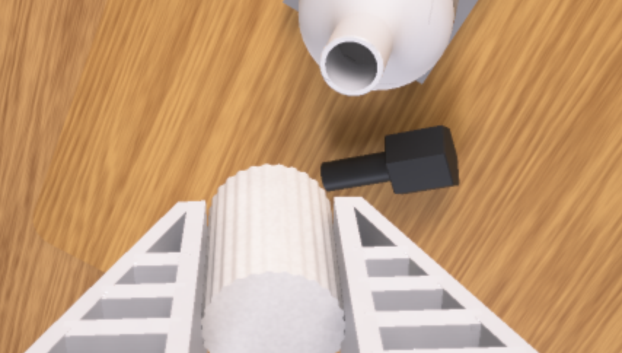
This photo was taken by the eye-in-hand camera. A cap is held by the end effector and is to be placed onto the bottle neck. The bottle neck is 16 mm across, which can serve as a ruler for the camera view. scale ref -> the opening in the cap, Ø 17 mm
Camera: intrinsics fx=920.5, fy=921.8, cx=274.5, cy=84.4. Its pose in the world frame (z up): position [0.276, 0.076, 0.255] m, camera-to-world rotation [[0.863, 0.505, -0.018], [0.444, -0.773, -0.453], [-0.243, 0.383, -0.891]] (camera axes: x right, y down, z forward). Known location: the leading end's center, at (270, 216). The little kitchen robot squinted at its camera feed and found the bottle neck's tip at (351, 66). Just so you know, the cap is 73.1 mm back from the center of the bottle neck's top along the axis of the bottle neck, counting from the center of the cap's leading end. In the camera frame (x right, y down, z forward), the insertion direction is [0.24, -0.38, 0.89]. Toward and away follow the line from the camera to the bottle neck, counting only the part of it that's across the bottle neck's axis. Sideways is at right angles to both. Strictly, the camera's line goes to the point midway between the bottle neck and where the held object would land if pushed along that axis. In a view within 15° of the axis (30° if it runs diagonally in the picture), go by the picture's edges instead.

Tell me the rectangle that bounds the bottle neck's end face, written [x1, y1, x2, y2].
[319, 36, 383, 96]
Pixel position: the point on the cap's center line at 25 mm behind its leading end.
(272, 311)
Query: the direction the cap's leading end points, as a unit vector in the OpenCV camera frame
[-0.02, -0.45, 0.89]
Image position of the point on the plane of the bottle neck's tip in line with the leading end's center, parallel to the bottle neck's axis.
(343, 65)
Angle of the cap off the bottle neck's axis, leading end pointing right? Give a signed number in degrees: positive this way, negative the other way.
-16
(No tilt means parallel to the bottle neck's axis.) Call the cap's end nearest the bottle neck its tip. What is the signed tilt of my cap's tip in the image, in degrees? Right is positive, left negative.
-16°
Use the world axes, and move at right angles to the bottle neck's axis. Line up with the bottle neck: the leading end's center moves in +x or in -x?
+x
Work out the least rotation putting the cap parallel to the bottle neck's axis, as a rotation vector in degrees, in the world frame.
[4, -15, 0]
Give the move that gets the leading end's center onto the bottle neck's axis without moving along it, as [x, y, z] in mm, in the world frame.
[1.8, 0.8, 0.0]
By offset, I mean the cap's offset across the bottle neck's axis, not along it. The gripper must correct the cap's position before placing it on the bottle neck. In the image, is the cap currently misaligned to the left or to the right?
To the left
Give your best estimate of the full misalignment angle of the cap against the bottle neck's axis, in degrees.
16°
